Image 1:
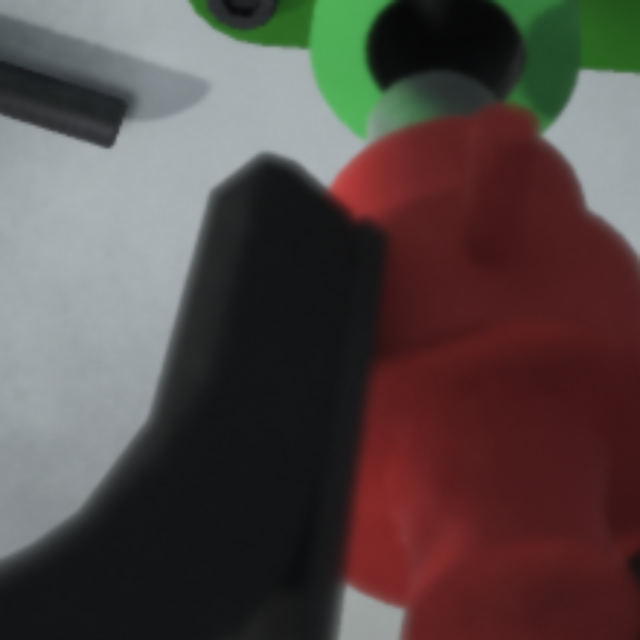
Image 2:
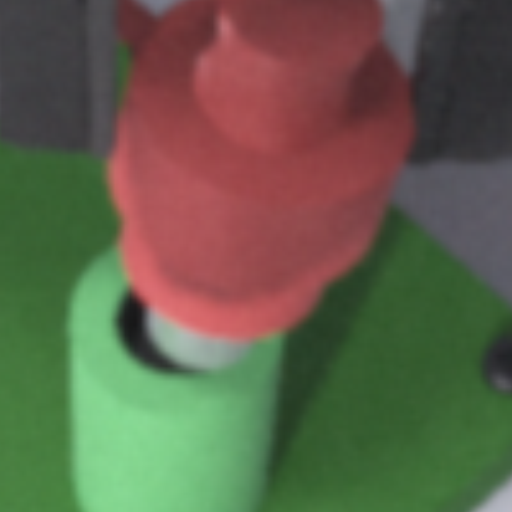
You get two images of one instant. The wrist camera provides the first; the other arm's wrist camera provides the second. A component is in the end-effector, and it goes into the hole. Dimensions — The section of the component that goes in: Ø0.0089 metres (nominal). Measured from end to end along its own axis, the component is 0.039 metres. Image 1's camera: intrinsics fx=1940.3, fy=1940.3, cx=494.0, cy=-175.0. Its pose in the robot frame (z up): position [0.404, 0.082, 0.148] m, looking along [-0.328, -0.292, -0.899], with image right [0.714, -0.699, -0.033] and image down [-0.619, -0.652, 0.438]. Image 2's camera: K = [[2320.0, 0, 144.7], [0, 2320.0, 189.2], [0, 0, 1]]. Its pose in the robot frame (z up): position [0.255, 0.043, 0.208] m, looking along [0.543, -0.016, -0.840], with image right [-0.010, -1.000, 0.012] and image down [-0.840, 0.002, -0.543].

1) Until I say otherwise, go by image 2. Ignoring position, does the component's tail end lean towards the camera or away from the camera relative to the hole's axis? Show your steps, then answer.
Leading end at (201, 325)
30 mm back along its center line: (275, 87)
If it were straight, that would be at (215, 114)
The difference has a component of 34.6 px away from the camera
At about 11.54 px/mm, that's 34.6 / 11.54 = 3.0 mm
Its tail end leans asin(3.0 / 30) = 6° that way, so its leading end points towards the camera
Answer: away
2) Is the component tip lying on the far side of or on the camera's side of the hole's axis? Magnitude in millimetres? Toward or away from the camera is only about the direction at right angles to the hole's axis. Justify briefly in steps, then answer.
Image 2: leading end at (201, 325), hole at (177, 320)
Image 1: leading end at (434, 125), hole at (445, 54)
Let g be the gap along the axis, d the offset away from image 2's camera, and s the offset to the right in image 2
s ≈ 2.0 mm
In image 2 it looks -0.3 mm out along the axis: 0.5 g + 0.87 d - 0.01 s = -0.3
In image 1 it looks 4.6 mm out along the axis: 0.54 g - 0.6 d + 0.58 s = 4.6
Solving: g = 3.7 mm, d = -2.4 mm
Answer: camera's side, 2.4 mm
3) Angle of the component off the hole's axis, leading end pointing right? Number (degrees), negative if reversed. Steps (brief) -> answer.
Leading end at (201, 325)
30 mm back along its center line: (275, 87)
If it were straight, that would be at (215, 114)
The difference has a component of 59.3 px right
At about 14.13 px/mm, that's 59.3 / 14.13 = 4.2 mm
Its tail end leans asin(4.2 / 30) = 8° that way, so its leading end points left
Answer: -8
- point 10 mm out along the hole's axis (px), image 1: (435, 143)
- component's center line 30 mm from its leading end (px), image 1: (497, 482)
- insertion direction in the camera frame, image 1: [0.03, -0.44, 0.90]
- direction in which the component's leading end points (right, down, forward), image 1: [-0.13, -0.47, 0.87]
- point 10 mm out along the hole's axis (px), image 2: (180, 258)
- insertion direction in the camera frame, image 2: [-0.01, 0.54, 0.84]
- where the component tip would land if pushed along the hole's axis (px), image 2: (200, 347)
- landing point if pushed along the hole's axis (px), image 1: (437, 93)
